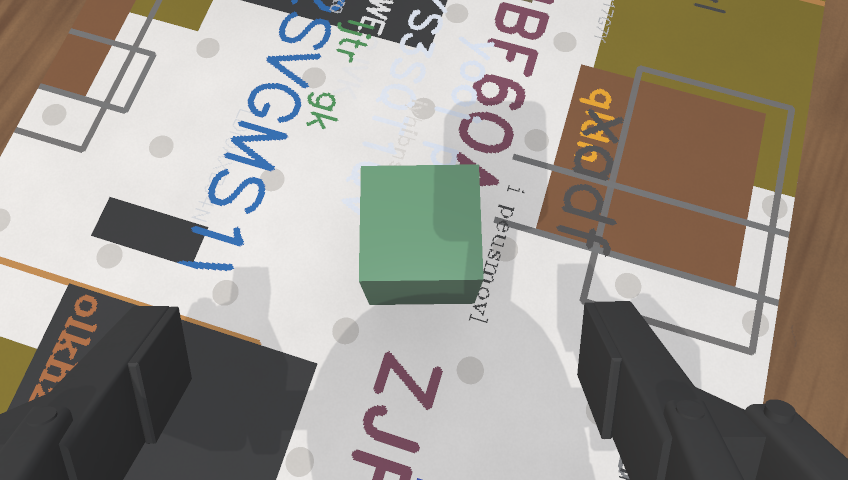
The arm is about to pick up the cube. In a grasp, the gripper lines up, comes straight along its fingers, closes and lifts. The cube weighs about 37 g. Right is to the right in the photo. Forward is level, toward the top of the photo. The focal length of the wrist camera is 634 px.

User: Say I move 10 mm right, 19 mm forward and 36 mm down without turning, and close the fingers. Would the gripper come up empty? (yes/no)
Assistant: no

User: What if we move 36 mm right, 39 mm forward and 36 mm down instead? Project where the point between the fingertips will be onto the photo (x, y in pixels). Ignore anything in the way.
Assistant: (509, 231)

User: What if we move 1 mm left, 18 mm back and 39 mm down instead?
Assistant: (385, 422)

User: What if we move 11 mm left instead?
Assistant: (336, 341)
